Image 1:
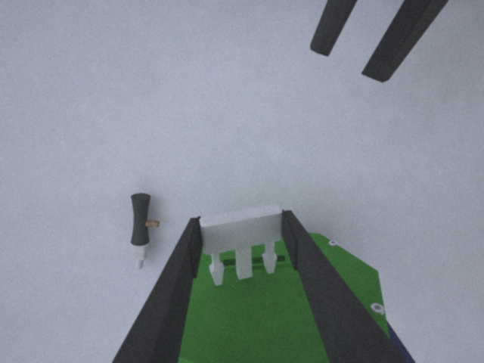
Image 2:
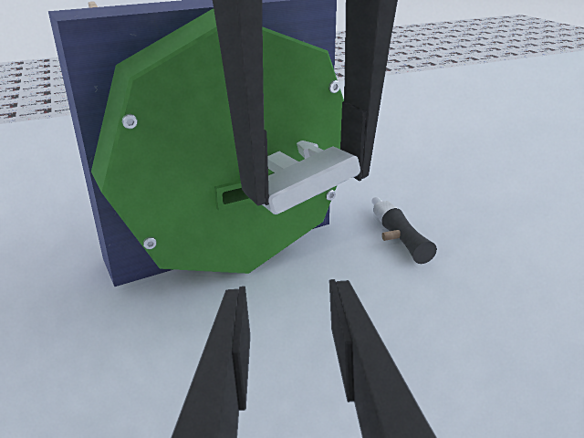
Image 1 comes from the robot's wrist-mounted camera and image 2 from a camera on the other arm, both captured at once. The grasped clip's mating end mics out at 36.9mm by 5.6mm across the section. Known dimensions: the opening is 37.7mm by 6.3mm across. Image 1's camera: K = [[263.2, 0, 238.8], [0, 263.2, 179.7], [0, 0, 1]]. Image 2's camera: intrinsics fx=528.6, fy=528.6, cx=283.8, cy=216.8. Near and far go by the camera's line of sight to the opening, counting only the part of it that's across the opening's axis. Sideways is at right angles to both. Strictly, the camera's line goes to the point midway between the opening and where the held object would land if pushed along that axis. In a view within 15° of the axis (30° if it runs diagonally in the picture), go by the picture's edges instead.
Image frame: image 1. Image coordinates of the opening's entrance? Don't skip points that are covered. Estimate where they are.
(254, 260)
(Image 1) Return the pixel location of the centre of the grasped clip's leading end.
(244, 275)
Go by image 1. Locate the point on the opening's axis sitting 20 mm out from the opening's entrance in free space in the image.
(252, 231)
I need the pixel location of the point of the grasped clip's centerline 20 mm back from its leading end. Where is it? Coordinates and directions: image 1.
(242, 246)
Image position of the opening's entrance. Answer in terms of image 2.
(260, 189)
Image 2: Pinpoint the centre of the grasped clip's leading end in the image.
(273, 159)
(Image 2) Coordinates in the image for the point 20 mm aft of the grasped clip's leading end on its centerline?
(293, 171)
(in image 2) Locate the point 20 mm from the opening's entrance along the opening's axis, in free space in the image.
(280, 207)
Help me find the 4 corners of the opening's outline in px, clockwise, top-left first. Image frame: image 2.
(222, 192), (296, 174), (296, 186), (223, 204)
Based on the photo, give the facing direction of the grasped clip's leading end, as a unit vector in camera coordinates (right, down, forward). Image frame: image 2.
[-0.44, -0.34, 0.83]
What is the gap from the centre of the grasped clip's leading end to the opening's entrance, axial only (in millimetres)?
0
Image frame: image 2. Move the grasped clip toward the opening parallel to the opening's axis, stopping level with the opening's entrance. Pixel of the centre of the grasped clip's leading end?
(272, 159)
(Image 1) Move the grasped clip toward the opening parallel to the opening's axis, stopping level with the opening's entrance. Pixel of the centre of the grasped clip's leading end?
(244, 275)
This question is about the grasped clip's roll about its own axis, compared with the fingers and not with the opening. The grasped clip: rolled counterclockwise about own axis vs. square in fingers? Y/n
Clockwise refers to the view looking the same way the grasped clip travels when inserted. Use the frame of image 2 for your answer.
yes
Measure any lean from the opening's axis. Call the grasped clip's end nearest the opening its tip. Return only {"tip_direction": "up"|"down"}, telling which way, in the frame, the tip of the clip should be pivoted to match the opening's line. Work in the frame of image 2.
{"tip_direction": "up"}
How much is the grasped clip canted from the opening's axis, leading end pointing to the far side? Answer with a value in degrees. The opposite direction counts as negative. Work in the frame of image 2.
5.7
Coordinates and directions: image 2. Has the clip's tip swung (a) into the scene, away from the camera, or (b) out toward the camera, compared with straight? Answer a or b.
a
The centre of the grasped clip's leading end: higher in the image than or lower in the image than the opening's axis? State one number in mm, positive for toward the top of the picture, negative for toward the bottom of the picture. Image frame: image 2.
14
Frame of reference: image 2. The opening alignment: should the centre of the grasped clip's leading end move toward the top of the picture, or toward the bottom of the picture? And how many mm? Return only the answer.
14 mm down
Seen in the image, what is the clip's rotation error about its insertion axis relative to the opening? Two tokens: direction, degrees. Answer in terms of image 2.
anticlockwise 12.3
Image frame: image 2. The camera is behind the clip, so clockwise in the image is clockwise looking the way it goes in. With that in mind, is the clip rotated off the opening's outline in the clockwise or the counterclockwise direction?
It's rotated off in the counterclockwise direction.
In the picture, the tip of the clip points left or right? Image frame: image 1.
left
